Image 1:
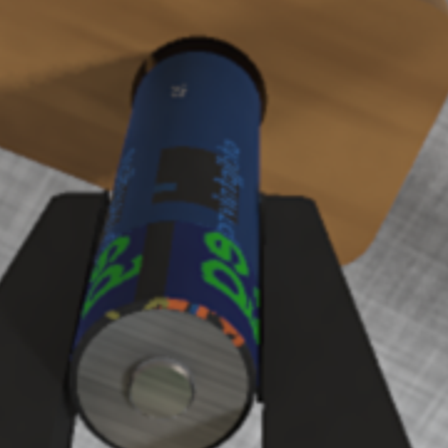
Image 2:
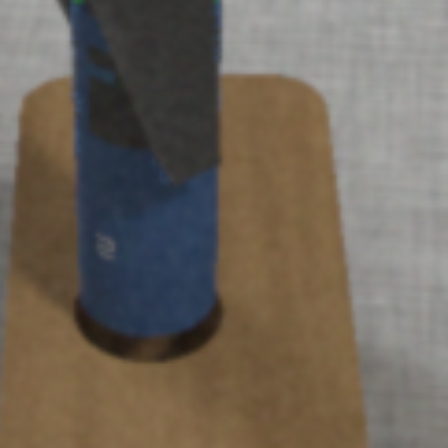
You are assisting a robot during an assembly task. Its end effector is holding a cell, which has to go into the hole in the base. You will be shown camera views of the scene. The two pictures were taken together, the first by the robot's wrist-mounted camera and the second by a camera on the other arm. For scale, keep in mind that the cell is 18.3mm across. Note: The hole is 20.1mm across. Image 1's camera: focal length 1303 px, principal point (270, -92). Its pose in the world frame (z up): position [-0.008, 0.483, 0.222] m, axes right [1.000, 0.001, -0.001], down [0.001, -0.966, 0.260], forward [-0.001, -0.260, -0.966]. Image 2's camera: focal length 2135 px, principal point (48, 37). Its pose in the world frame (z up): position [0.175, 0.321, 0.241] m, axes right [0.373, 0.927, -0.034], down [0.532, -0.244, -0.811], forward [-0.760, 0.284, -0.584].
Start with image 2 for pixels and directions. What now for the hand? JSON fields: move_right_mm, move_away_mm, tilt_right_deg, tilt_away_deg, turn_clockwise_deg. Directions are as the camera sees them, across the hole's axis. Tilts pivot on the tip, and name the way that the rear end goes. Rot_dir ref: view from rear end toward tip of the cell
{"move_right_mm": 0.0, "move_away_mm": 0.0, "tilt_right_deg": 0, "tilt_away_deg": 0, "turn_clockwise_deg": 0}
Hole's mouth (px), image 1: (198, 99)
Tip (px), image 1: (197, 109)
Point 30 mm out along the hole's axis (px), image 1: (185, 195)
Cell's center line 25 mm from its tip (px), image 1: (187, 190)
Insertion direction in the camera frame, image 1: [0.00, -0.26, 0.97]
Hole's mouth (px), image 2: (148, 310)
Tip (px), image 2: (148, 290)
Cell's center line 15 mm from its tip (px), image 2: (147, 204)
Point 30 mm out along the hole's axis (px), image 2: (146, 134)
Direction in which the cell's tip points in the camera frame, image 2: [0.03, 0.81, 0.59]
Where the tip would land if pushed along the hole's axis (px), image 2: (148, 310)
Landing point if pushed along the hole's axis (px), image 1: (198, 99)
